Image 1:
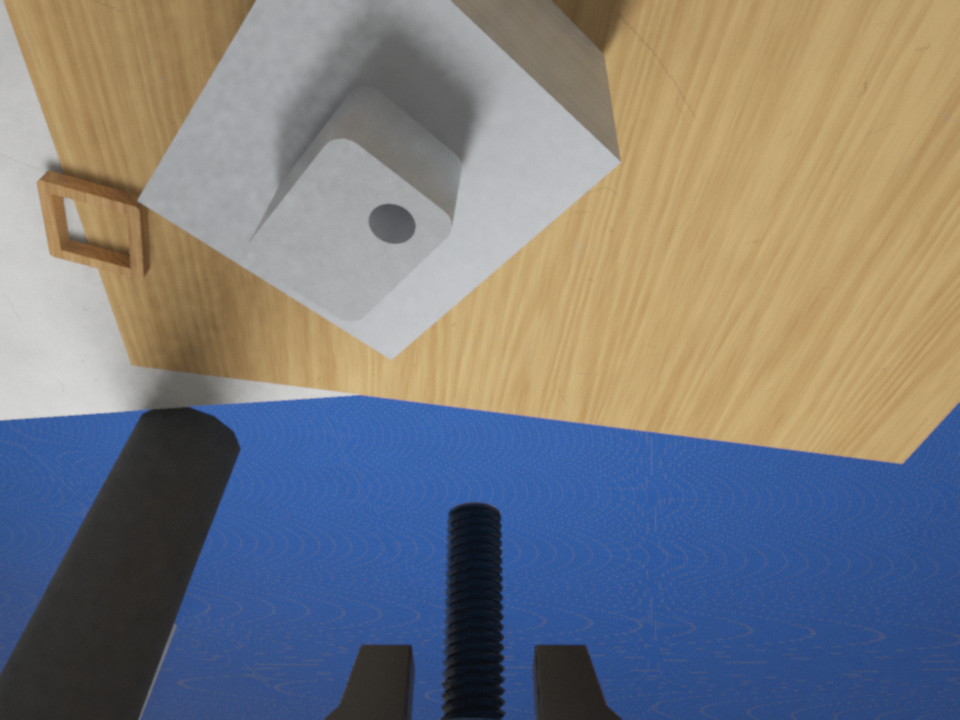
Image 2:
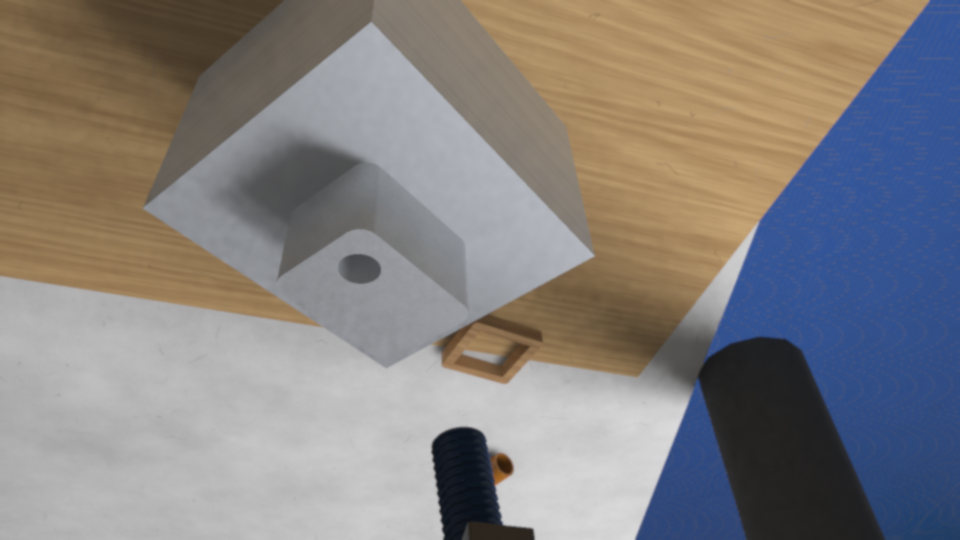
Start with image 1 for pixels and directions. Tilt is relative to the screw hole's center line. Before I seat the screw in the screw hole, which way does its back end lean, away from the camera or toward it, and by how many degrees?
Away from the camera, by 5 degrees.
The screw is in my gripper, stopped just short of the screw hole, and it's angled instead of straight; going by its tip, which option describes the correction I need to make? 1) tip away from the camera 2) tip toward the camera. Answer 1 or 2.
1
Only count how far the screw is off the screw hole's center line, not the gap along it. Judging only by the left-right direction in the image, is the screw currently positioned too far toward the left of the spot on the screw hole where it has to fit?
No
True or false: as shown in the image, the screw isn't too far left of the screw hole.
True
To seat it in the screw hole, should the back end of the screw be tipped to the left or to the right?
left
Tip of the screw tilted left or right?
Left
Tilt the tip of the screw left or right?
Right
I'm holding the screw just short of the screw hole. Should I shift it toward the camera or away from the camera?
I should shift it toward the camera.
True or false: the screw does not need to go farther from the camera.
True
